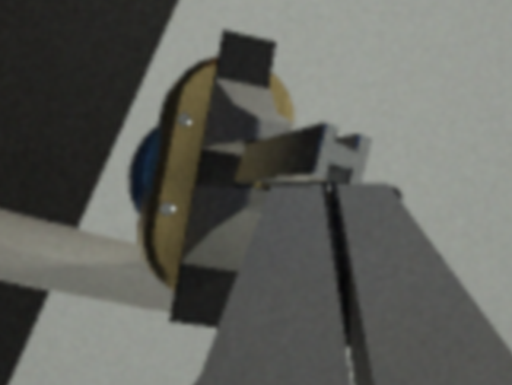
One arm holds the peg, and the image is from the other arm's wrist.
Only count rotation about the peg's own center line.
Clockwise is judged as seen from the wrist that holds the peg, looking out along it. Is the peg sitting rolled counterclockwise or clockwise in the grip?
counterclockwise
